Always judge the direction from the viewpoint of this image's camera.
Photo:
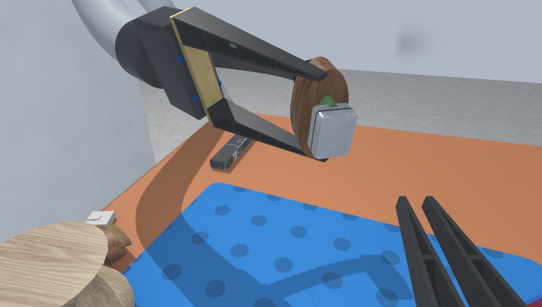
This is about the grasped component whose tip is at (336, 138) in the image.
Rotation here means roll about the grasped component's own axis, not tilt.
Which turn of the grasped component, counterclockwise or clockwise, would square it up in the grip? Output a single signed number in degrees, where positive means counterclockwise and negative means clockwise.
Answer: 12
